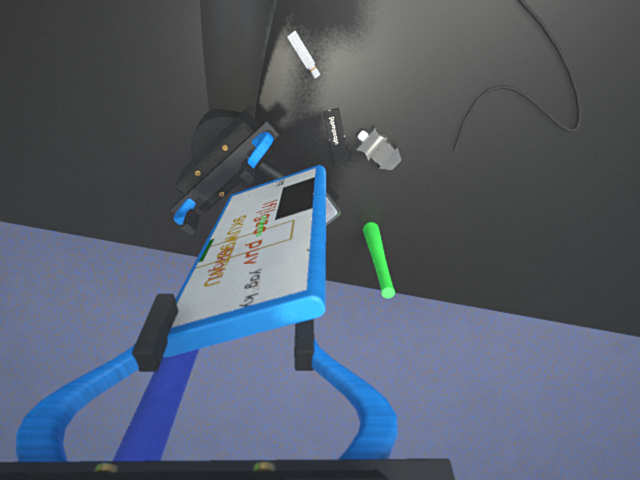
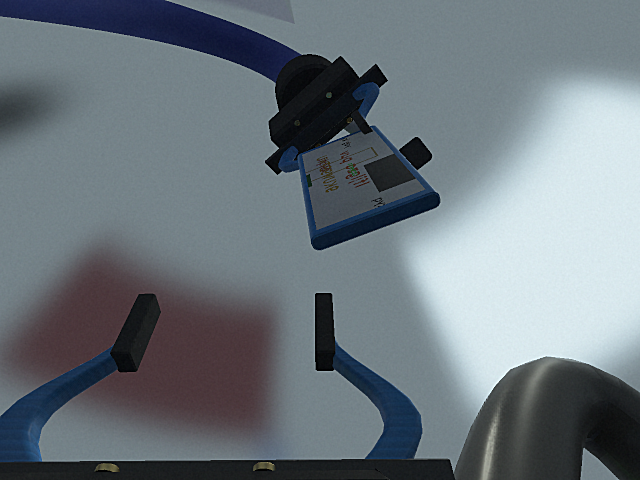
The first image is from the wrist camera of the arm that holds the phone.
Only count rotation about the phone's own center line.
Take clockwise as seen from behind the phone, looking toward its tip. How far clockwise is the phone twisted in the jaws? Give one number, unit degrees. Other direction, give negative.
-20

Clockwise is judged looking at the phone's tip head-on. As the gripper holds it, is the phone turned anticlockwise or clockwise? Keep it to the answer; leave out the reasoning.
clockwise

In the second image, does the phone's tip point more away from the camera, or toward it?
toward

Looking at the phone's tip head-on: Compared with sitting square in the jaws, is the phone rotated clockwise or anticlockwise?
clockwise

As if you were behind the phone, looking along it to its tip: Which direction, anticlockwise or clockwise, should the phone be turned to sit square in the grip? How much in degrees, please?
clockwise, 20 degrees
